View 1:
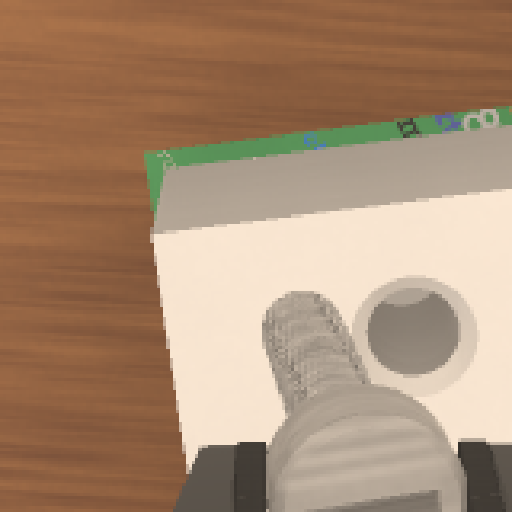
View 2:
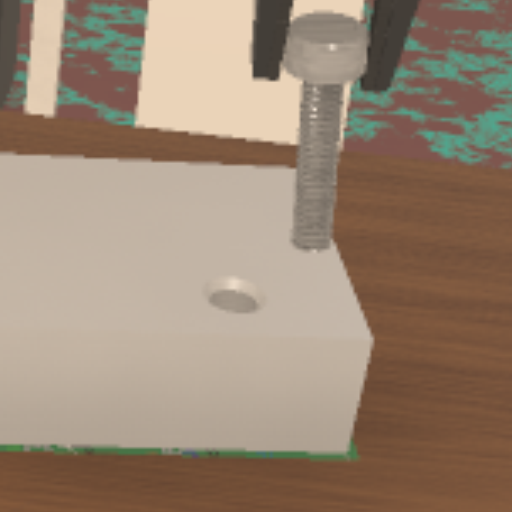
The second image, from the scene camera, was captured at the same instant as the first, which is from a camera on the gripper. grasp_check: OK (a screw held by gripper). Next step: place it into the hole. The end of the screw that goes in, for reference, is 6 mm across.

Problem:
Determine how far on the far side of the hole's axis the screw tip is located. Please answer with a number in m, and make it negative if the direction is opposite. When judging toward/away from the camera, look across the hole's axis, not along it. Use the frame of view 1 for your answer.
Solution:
-0.0061
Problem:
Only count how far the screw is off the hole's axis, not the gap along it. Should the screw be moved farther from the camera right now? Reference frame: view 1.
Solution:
Yes
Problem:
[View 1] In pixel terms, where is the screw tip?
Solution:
(301, 328)
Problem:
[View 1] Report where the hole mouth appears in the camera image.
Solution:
(414, 337)
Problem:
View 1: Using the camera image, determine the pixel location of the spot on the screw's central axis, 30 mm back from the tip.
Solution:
(363, 486)
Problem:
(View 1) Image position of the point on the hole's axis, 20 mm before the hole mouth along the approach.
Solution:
(431, 429)
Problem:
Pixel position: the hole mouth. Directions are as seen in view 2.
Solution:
(234, 295)
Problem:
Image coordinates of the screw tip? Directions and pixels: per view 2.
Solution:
(311, 243)
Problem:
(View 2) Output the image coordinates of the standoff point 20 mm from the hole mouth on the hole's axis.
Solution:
(256, 178)
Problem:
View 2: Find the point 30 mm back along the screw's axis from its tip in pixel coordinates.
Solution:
(325, 53)
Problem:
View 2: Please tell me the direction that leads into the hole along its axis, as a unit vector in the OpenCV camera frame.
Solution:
[-0.12, 0.81, 0.58]
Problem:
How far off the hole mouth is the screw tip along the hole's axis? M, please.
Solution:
0.0132 m
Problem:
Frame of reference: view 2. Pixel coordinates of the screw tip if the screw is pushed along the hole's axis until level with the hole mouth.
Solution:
(295, 319)
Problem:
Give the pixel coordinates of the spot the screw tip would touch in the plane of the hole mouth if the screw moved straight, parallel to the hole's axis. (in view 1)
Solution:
(300, 275)
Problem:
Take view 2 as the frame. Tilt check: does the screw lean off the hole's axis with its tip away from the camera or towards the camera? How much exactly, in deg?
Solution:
Away, 1 degree
